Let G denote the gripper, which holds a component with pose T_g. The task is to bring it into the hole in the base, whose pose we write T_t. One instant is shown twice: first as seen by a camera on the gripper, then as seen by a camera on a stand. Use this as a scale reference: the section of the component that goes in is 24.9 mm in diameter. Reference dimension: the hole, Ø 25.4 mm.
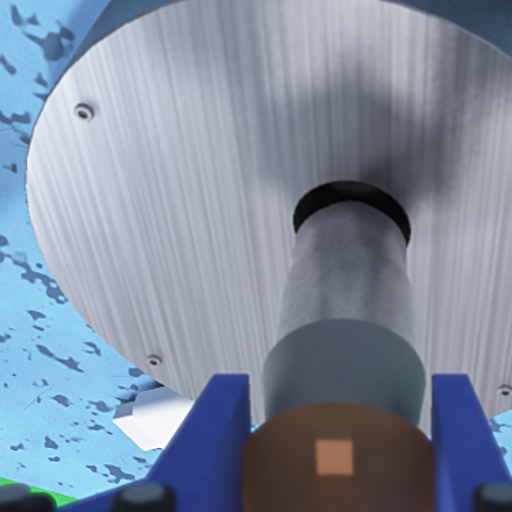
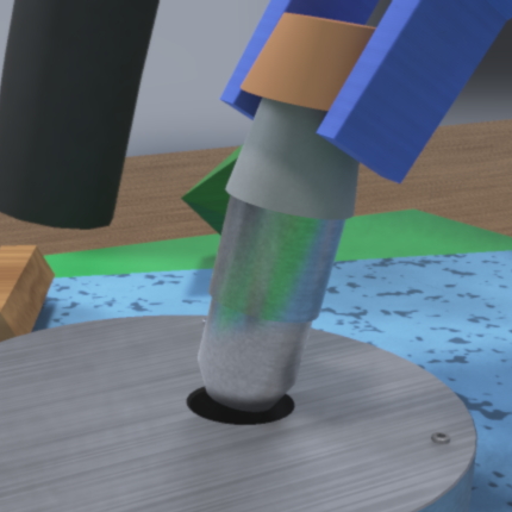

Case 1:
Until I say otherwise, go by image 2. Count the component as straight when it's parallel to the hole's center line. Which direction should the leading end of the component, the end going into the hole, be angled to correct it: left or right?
right
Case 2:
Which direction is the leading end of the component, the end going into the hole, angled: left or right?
left
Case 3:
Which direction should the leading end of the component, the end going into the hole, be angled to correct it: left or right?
right
